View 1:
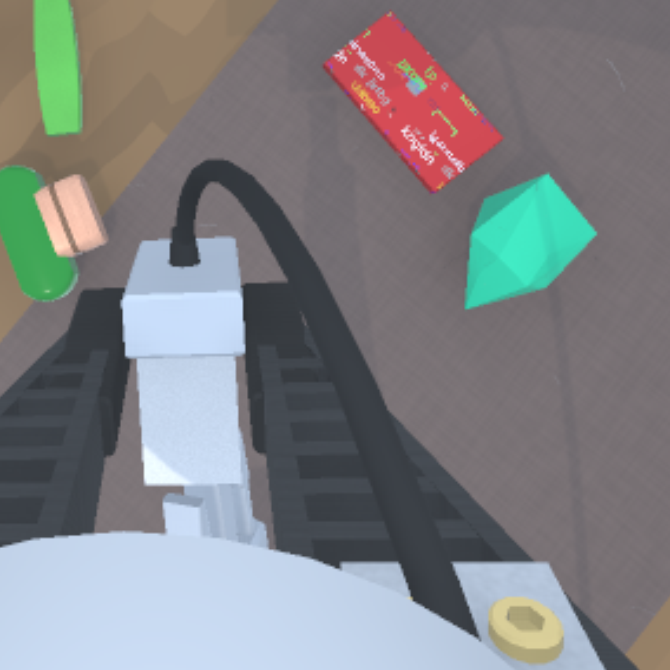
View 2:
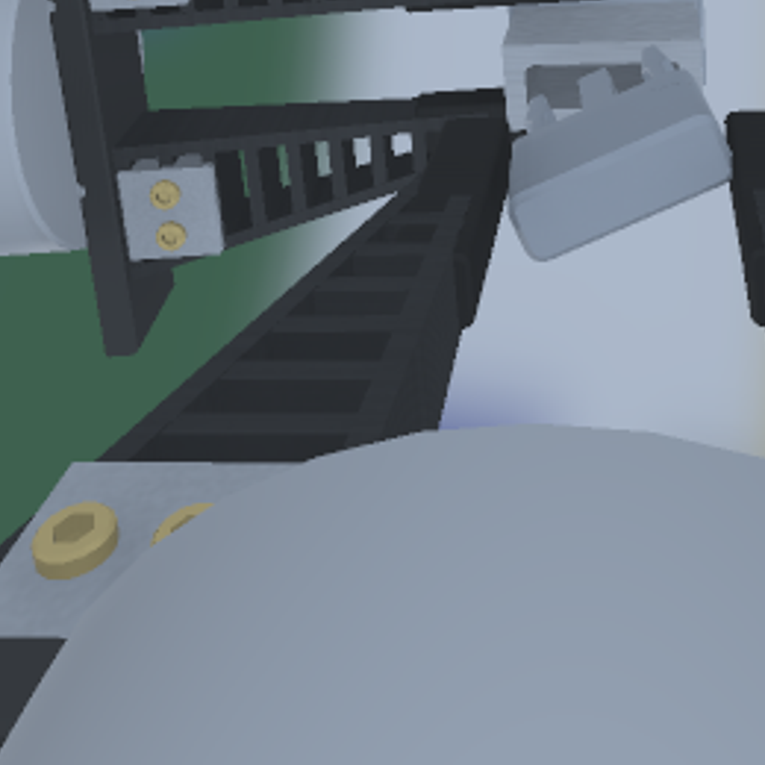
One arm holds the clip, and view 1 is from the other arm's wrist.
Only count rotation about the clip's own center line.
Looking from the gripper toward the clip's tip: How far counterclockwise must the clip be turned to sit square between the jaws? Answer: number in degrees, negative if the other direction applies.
-21

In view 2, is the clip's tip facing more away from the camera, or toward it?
away
